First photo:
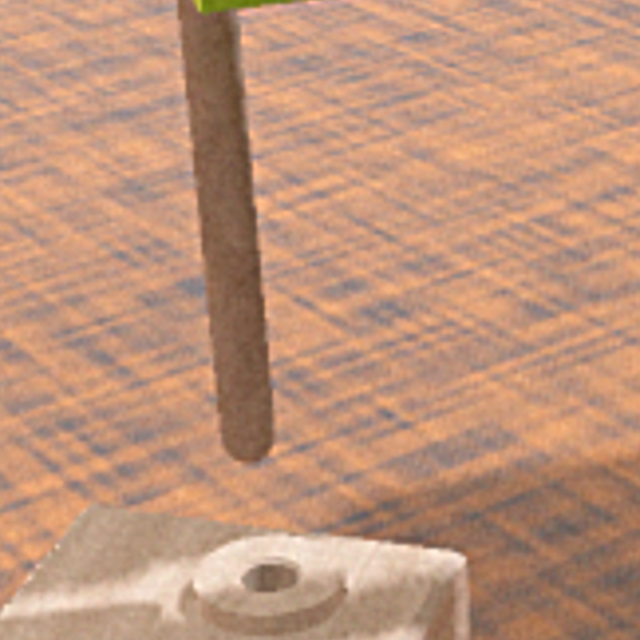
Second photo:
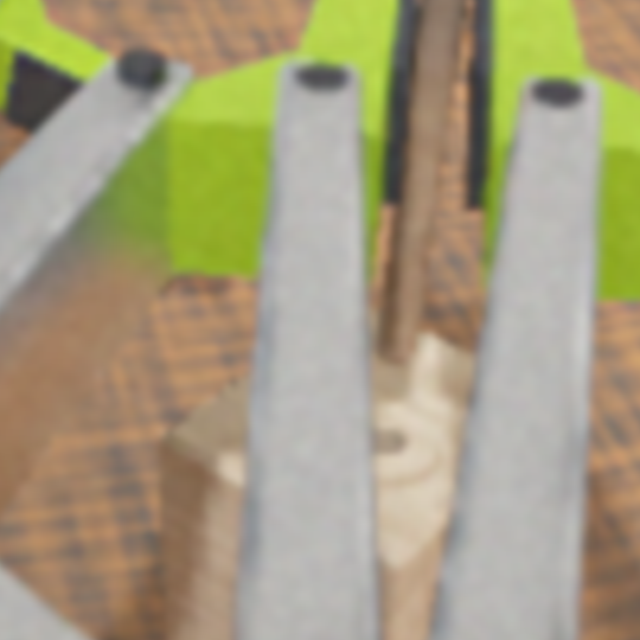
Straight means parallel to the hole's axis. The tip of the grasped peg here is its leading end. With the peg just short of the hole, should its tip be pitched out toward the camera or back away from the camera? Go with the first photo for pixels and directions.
Back away from the camera

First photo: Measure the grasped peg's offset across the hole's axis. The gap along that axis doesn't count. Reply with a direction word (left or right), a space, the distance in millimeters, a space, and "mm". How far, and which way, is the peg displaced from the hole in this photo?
left 1 mm

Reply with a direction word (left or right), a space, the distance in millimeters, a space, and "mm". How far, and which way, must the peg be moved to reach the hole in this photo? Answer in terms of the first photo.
right 1 mm

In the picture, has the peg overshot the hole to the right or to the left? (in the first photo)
It has overshot to the left.
